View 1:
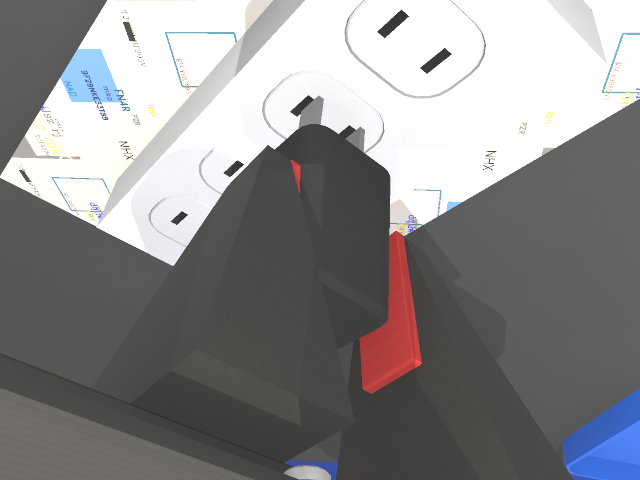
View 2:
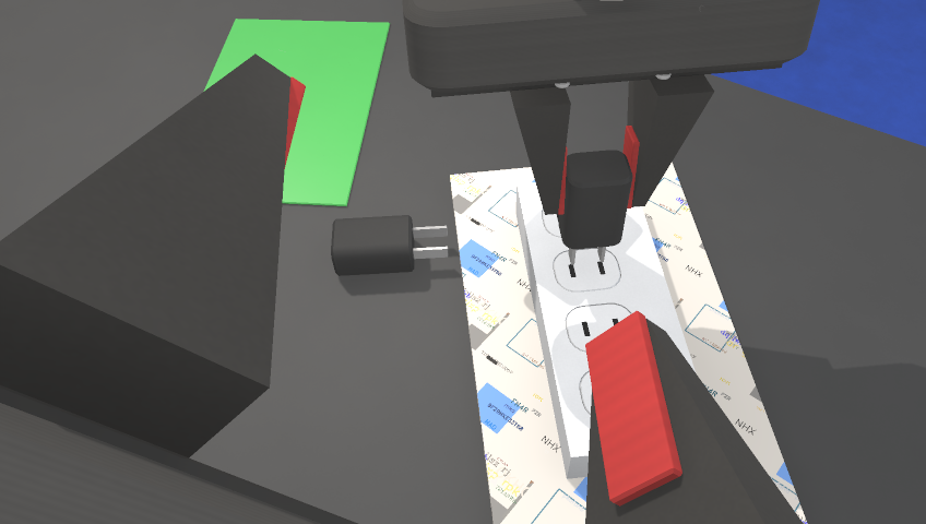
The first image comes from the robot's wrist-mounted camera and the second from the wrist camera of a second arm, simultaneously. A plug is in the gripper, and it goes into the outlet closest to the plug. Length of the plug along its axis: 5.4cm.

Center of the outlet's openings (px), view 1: (323, 121)
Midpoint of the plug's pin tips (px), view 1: (333, 119)
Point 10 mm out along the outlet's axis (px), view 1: (318, 150)
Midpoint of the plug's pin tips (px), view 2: (585, 258)
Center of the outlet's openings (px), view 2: (586, 269)
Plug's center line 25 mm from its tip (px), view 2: (591, 218)
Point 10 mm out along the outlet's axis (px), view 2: (589, 255)
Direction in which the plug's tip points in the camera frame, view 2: [0.04, 0.65, 0.76]
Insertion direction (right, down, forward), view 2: [0.04, 0.61, 0.79]
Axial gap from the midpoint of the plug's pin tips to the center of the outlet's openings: 2.7 mm
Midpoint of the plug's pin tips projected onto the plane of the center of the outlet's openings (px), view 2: (585, 262)
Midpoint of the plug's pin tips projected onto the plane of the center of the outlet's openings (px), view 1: (334, 112)

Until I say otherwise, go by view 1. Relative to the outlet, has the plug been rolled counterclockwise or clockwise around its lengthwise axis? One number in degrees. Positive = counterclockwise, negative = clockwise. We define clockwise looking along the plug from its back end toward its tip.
-0.8

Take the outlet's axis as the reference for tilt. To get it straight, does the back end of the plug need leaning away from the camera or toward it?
Away from the camera

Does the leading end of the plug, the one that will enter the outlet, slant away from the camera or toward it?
away

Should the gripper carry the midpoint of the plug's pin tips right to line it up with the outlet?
No

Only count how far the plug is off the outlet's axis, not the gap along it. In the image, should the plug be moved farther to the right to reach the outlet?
No

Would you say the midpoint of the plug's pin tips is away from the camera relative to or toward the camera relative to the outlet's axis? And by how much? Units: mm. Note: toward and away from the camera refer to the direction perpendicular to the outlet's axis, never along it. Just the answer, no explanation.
3.2 mm toward

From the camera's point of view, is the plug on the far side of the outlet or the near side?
The near side

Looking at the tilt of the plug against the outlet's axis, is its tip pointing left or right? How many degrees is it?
1.5° left

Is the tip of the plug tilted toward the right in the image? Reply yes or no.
no

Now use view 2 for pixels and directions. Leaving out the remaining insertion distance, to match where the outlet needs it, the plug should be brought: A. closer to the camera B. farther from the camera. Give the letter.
A

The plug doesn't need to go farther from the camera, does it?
No, it doesn't.
